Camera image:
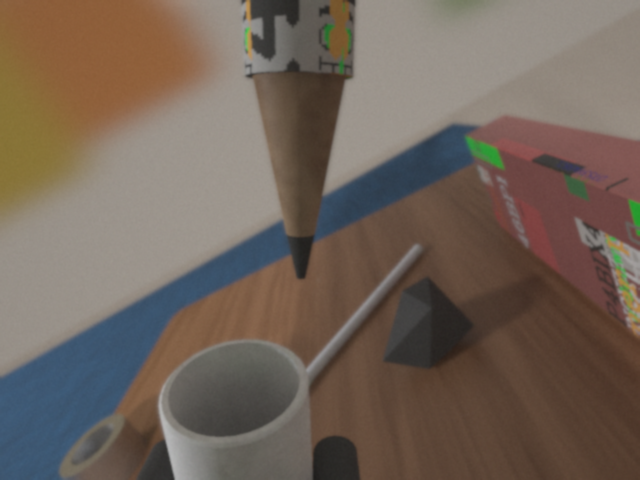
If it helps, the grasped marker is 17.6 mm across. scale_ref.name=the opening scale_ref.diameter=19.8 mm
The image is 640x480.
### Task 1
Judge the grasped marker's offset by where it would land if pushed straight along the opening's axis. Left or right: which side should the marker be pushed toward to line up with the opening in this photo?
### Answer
left

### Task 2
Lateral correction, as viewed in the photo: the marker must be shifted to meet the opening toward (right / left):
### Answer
Left

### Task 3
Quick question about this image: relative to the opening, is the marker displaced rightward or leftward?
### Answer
It's displaced rightward.

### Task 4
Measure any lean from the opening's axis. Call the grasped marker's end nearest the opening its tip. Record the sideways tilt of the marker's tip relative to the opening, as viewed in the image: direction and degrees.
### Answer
Left, 3°

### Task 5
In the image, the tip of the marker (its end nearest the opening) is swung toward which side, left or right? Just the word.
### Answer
left

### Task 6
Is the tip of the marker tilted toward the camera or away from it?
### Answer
toward

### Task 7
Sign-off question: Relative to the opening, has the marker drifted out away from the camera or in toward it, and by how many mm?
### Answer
Out away from the camera, 16.3 mm

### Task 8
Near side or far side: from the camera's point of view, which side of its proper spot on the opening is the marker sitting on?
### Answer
Far side
